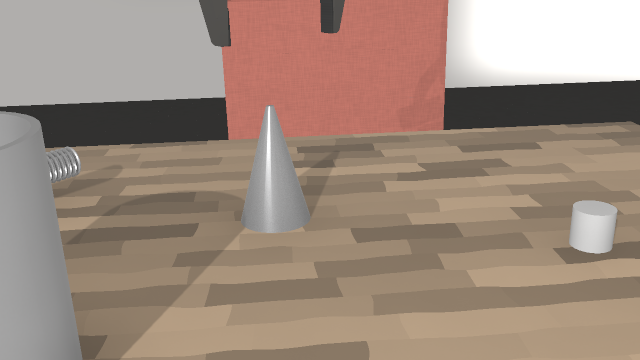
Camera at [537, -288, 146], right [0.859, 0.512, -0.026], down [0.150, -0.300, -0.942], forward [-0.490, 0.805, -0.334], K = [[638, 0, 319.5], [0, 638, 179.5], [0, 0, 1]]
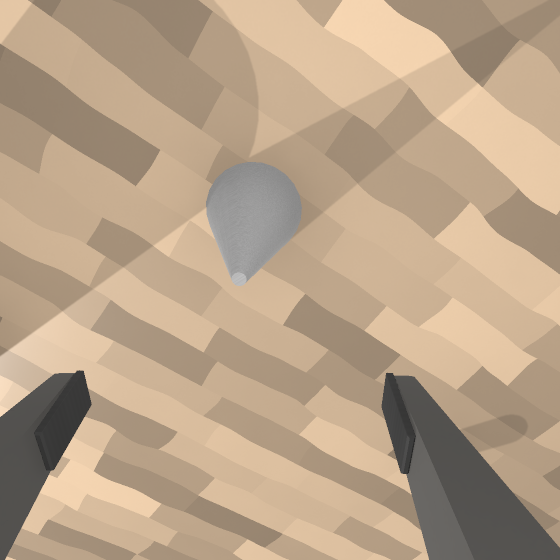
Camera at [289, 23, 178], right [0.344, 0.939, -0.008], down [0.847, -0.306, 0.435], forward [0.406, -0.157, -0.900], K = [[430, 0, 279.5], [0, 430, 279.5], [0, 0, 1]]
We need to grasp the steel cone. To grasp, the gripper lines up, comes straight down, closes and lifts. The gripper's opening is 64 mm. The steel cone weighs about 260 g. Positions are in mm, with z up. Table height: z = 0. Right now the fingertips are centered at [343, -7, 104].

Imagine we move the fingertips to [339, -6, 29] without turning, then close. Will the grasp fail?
No
